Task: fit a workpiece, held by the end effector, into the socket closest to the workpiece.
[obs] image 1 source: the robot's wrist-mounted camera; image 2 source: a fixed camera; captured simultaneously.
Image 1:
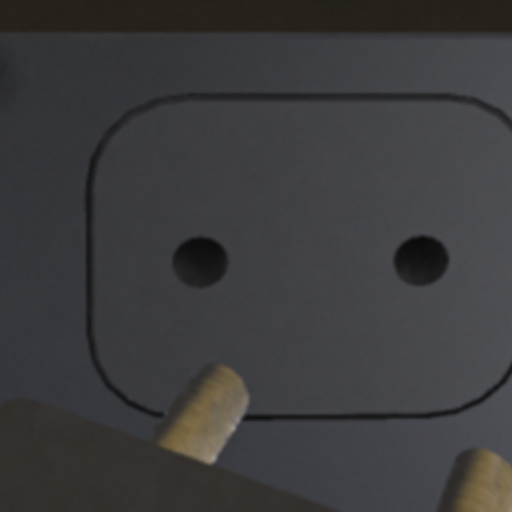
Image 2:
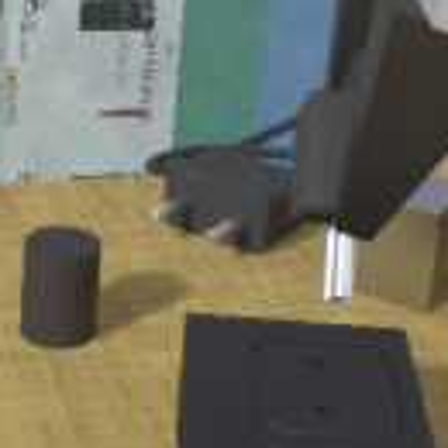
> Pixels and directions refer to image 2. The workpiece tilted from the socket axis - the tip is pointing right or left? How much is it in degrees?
4 deg right
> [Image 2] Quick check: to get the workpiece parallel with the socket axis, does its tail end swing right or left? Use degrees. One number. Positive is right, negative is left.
+4
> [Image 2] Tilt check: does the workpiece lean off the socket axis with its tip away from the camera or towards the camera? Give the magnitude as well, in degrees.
27 deg towards
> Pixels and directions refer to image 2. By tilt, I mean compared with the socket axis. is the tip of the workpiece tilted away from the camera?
no
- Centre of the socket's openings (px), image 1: (310, 261)
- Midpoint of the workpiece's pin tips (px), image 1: (348, 428)
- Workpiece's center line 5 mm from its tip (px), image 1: (324, 476)
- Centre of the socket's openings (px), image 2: (325, 385)
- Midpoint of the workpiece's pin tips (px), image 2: (335, 300)
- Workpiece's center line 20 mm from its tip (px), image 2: (341, 203)
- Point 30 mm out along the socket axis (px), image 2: (341, 256)
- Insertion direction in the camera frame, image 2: [-0.09, 0.94, 0.32]
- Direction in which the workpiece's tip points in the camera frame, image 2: [-0.07, 0.99, -0.15]
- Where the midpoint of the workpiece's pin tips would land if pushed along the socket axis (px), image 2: (324, 385)
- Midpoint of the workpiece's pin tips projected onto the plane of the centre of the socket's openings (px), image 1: (310, 262)
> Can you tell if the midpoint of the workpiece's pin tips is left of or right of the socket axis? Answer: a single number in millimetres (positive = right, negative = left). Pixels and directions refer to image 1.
0
